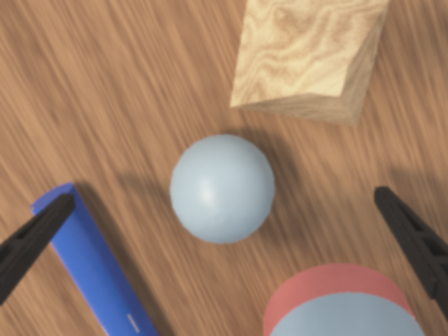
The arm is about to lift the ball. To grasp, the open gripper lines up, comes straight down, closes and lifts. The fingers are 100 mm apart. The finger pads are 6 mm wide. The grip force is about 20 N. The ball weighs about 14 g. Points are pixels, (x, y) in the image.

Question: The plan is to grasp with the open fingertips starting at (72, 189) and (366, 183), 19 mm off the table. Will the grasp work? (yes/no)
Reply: yes
